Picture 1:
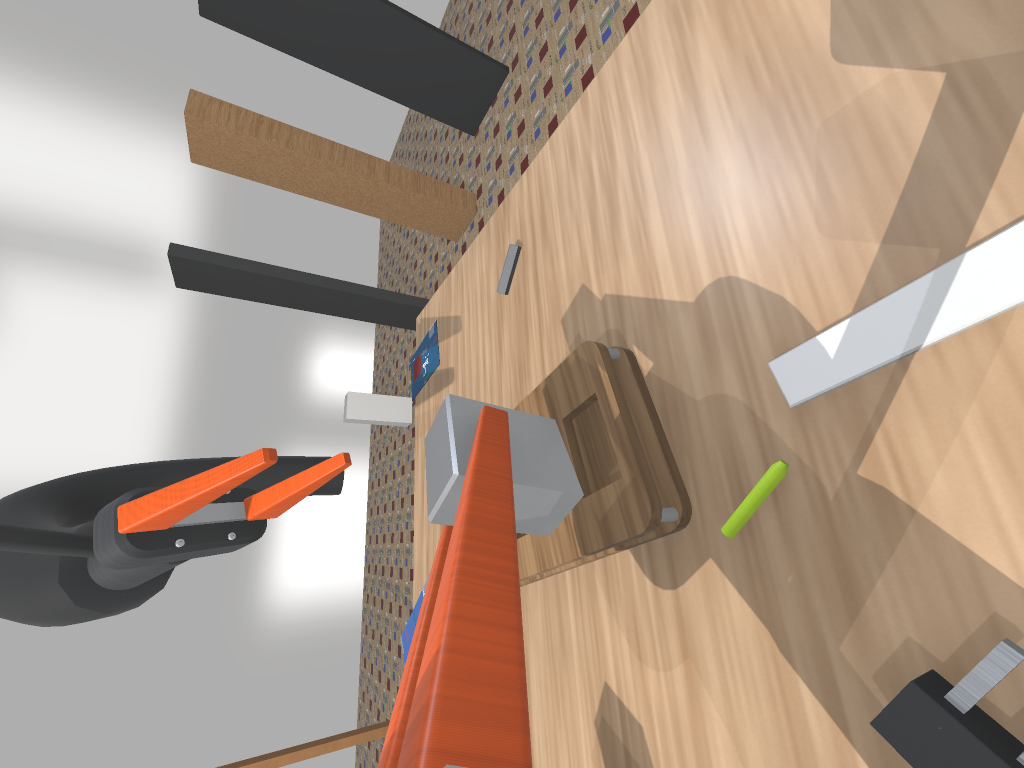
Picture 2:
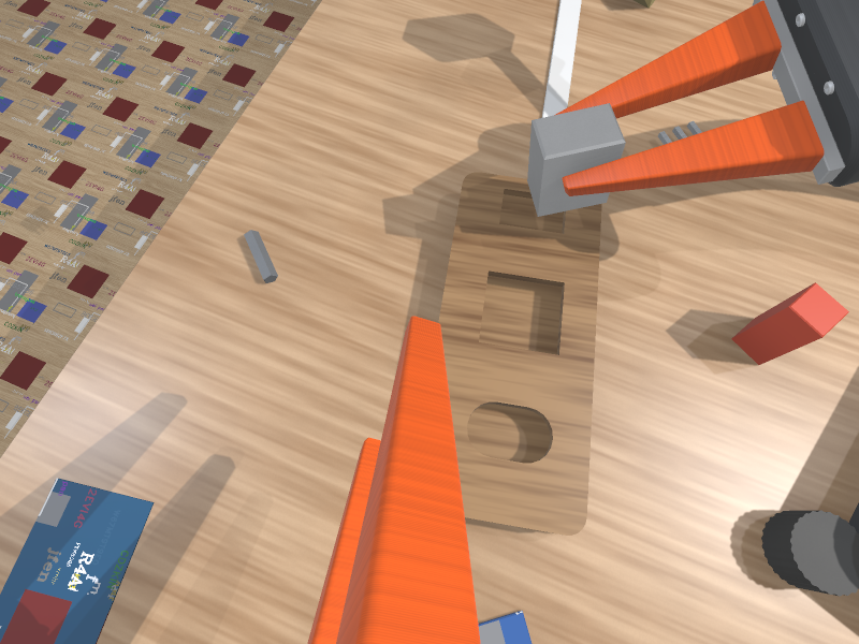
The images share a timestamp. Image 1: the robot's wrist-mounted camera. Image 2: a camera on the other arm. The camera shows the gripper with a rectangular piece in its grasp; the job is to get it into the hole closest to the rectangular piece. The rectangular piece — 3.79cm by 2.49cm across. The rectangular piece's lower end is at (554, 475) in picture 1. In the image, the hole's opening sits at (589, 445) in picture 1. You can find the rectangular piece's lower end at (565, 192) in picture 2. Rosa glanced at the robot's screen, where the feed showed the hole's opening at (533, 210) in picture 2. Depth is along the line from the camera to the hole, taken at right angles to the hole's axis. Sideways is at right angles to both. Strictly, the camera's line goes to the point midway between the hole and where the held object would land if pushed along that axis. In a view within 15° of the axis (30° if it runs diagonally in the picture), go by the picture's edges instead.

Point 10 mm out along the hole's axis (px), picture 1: (570, 444)
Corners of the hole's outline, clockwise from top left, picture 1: (562, 419), (595, 392), (621, 477), (582, 498)
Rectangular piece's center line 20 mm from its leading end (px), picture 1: (509, 467)
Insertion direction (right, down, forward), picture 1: [0.86, 0.11, 0.49]
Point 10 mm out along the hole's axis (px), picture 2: (537, 201)
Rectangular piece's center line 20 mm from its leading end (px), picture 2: (570, 169)
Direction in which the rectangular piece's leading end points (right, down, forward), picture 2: [0.13, 0.38, 0.92]
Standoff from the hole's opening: 22 mm
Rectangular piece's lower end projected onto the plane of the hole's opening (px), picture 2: (556, 214)
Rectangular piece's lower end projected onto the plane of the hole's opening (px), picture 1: (597, 476)
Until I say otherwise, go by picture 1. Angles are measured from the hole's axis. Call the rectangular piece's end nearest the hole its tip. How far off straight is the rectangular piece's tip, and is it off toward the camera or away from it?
4°, toward the camera
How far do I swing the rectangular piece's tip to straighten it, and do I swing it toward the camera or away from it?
4°, away from the camera
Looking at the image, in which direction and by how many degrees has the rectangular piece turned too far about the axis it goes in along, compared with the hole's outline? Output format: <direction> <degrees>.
counterclockwise 18
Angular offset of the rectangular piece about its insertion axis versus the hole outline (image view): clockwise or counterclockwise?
counterclockwise
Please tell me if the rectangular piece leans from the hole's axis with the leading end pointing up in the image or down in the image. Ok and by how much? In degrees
8° down
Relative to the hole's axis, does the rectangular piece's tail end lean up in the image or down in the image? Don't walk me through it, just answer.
Up
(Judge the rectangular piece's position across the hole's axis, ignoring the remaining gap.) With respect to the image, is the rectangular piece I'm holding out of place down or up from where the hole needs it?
down
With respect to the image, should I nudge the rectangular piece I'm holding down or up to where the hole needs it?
up
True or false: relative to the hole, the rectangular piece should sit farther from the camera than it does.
True
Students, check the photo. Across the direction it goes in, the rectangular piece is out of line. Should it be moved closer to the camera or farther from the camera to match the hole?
Farther
